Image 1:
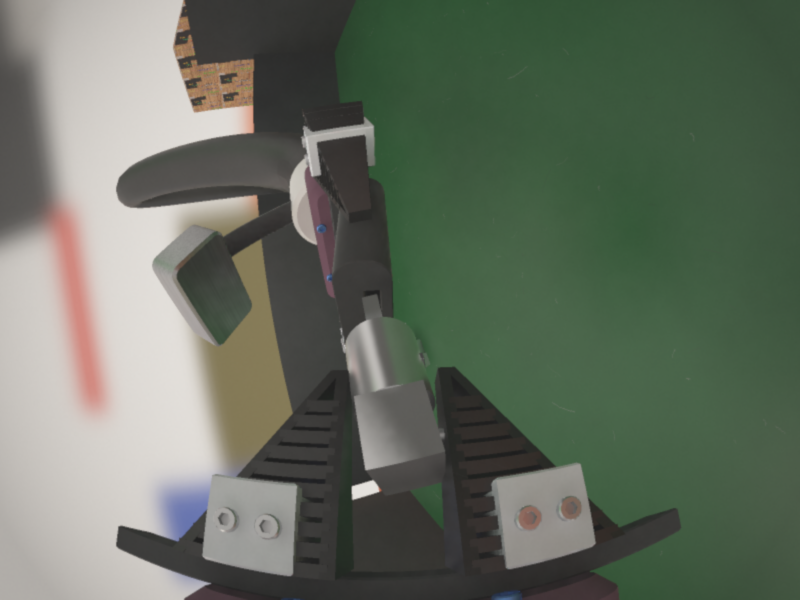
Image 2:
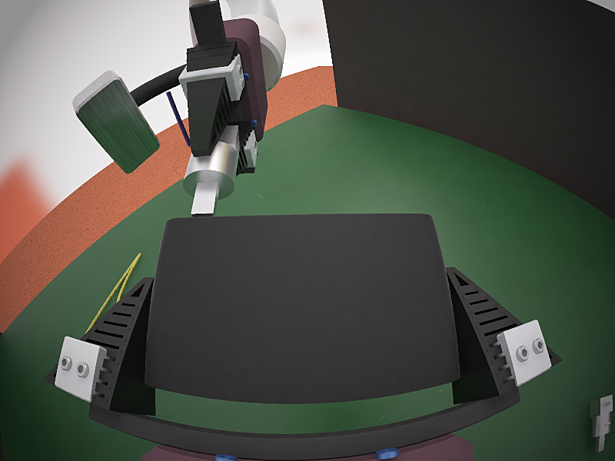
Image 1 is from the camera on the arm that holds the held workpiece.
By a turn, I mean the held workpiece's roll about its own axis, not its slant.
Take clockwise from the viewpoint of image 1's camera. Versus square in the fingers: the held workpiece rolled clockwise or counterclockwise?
Counterclockwise

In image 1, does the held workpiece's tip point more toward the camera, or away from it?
Away

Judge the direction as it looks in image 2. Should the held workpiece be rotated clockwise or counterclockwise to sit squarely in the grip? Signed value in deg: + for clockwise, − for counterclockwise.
-7
